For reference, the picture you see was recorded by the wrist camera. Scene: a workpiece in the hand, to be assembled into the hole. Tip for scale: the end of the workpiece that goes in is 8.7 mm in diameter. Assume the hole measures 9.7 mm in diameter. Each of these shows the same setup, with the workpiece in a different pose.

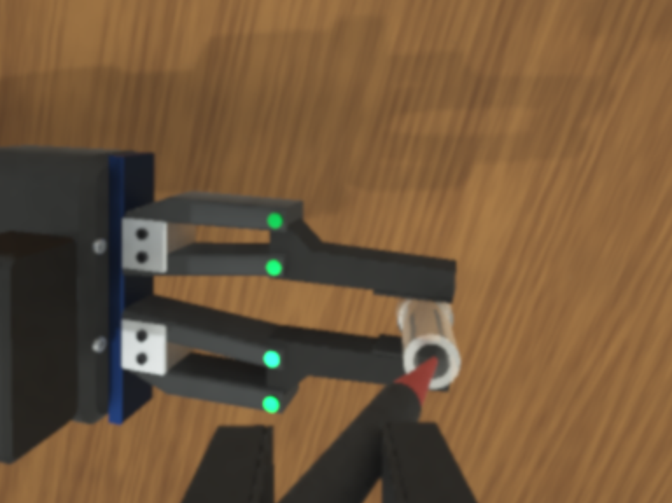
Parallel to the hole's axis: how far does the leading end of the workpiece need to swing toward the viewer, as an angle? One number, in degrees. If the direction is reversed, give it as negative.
8

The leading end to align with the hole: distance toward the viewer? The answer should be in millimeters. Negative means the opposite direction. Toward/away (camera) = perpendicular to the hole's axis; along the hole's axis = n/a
-1.3

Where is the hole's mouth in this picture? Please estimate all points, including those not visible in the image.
(431, 361)

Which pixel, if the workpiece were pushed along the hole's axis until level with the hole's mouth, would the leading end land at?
(433, 356)

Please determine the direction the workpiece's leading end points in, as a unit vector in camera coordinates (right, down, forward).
[0.41, 0.03, 0.91]

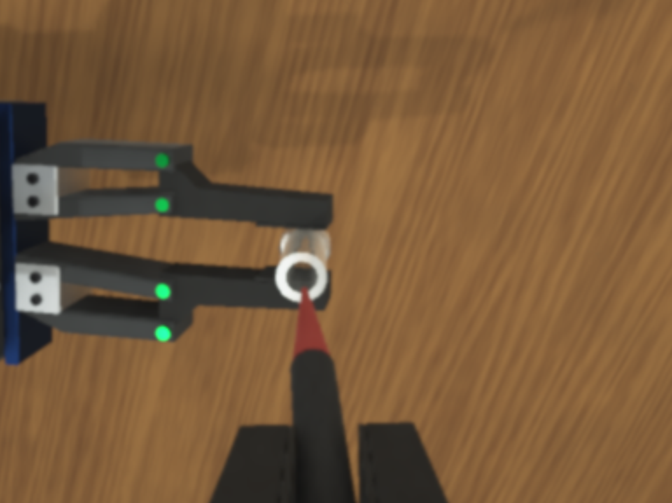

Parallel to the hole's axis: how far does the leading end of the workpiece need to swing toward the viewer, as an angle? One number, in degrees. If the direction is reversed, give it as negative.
-11

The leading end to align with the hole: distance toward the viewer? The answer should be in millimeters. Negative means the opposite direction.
-2.5

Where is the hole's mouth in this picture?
(301, 277)

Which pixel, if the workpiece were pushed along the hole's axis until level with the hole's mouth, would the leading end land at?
(306, 269)

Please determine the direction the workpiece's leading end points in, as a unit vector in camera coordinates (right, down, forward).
[-0.09, -0.30, 0.95]

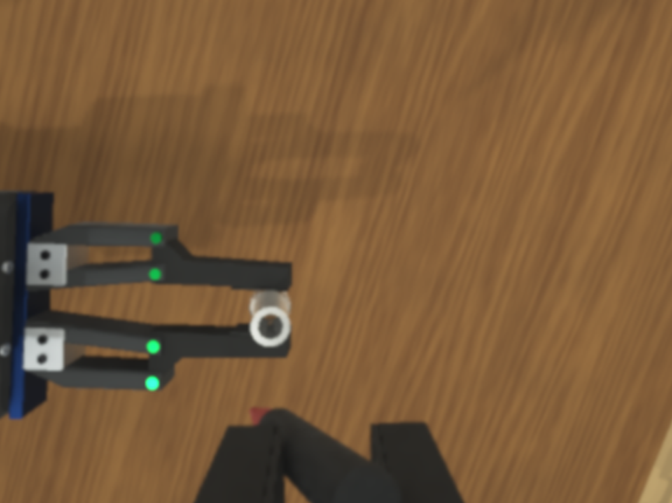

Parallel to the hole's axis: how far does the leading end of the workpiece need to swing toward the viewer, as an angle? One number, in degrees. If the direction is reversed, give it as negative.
14

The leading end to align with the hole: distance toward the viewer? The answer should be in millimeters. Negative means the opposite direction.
3.2

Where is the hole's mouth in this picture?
(270, 326)

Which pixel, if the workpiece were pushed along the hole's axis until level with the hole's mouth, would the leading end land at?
(257, 335)

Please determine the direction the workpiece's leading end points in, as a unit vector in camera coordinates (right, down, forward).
[-0.29, 0.27, 0.92]

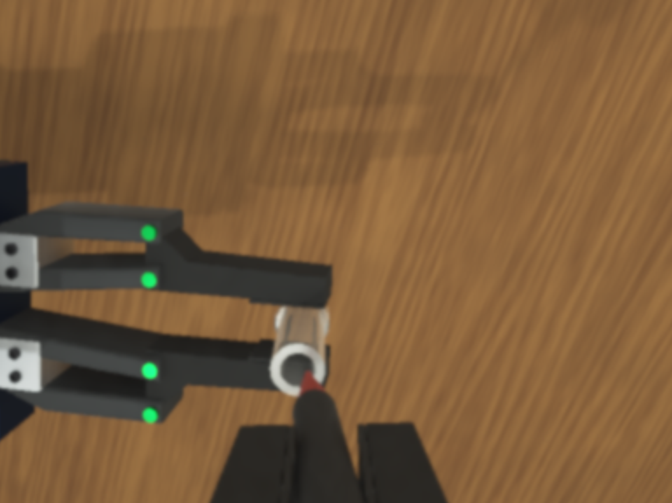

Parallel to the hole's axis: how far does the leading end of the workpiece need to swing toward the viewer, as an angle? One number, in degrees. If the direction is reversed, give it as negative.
13

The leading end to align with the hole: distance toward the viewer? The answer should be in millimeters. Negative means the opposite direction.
-0.3

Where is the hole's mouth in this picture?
(297, 370)

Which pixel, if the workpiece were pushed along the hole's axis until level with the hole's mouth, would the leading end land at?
(308, 369)

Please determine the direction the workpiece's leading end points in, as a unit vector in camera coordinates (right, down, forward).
[-0.07, 0.12, 0.99]

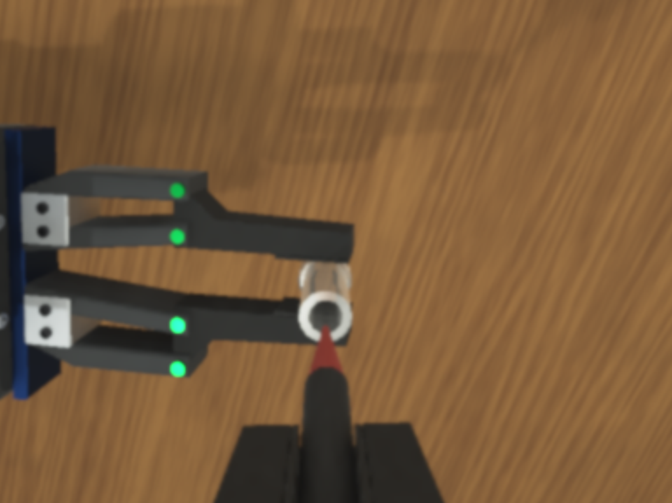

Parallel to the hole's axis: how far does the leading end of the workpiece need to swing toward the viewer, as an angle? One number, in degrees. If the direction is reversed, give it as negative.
0

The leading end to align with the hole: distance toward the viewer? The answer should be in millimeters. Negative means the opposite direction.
0.0

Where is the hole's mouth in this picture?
(325, 316)

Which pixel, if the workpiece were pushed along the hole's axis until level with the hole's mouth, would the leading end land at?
(325, 316)

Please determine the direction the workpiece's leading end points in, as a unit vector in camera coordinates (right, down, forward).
[-0.01, -0.10, 0.99]

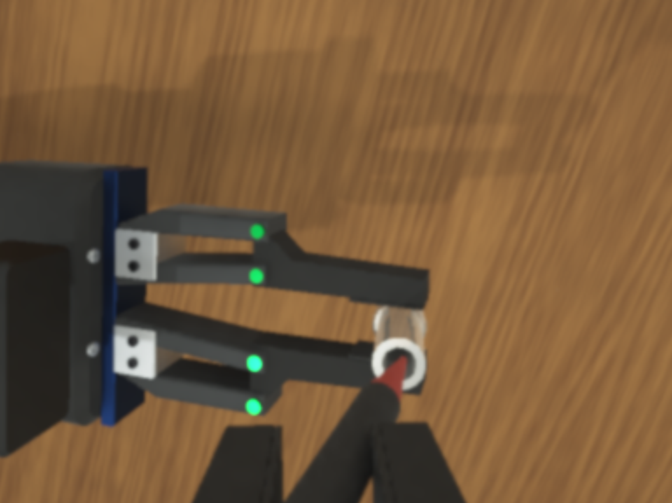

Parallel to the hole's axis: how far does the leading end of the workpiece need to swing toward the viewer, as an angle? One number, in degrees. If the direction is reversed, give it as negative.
5

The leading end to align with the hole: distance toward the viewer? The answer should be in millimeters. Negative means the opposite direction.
-5.1

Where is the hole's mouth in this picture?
(399, 364)

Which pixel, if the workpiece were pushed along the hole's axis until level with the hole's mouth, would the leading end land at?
(403, 346)

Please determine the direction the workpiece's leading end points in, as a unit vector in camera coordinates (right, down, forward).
[0.30, 0.04, 0.95]

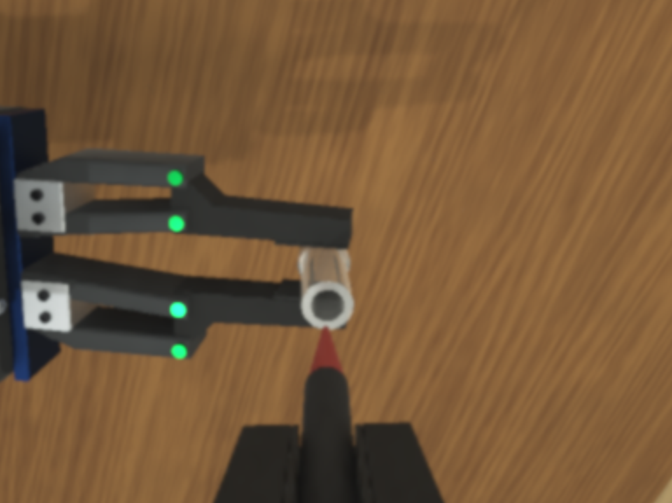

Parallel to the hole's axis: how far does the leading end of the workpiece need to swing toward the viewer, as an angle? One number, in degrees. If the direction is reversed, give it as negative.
5

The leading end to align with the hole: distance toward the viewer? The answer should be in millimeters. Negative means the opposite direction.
1.3

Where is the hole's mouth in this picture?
(327, 305)

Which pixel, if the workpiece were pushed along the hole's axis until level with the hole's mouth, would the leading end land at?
(324, 310)

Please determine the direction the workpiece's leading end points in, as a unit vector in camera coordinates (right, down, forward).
[-0.01, -0.10, 0.99]

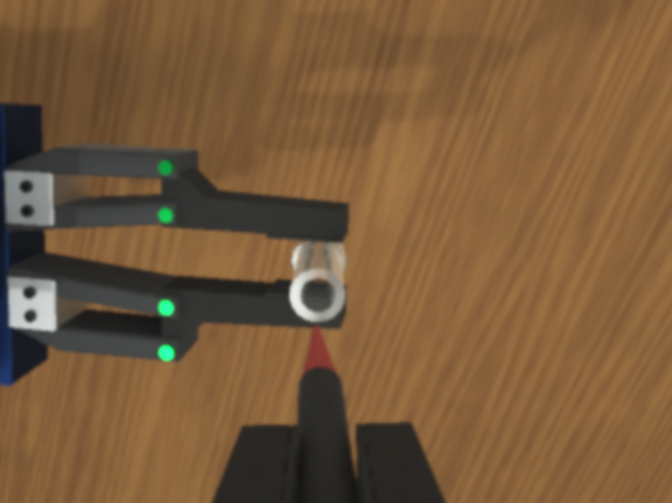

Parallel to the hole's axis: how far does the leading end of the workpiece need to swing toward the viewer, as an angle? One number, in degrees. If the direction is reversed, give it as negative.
0

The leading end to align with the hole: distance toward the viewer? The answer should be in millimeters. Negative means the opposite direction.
8.3

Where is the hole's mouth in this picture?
(317, 295)

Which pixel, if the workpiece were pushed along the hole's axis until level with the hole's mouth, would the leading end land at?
(316, 324)

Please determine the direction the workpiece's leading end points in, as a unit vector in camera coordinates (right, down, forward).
[-0.04, -0.10, 0.99]
